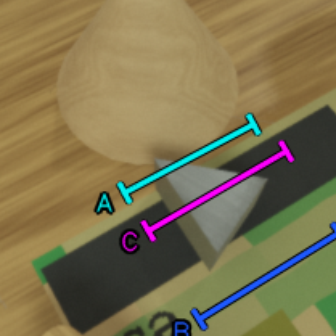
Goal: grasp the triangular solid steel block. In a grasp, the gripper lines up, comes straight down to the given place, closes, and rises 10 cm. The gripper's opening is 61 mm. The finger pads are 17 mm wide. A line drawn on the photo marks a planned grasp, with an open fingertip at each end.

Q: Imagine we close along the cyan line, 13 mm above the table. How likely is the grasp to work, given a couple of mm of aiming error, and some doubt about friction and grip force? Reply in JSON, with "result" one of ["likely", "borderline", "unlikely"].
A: {"result": "likely"}
